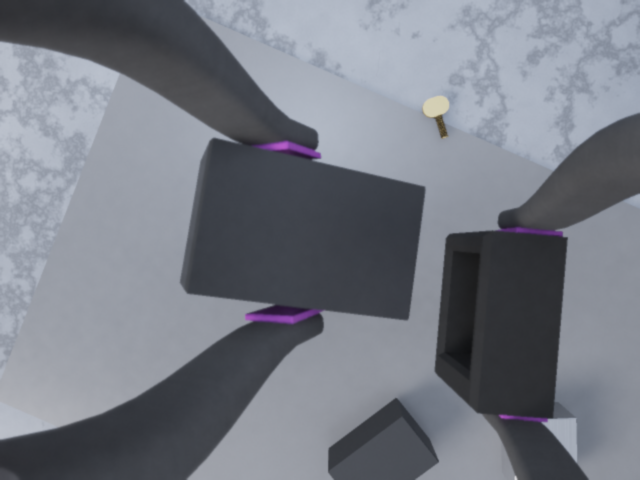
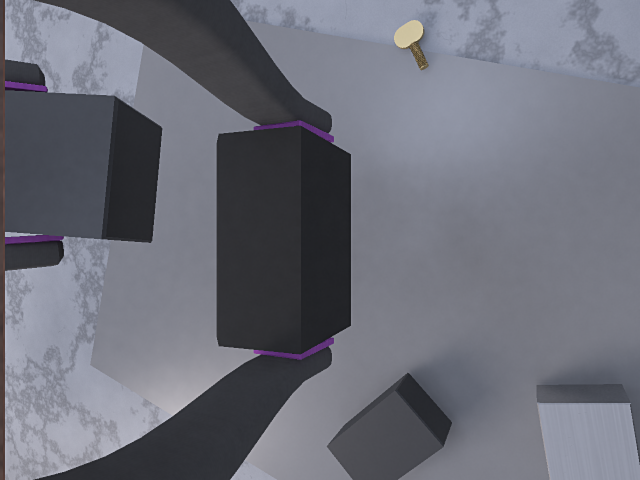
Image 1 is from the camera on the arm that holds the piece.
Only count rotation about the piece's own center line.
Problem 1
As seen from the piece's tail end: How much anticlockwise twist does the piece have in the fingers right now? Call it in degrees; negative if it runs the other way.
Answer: +2
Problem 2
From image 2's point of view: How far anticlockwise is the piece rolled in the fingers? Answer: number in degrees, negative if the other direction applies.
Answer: -2
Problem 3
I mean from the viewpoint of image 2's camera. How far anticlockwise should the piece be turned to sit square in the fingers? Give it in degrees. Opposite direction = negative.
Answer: +2
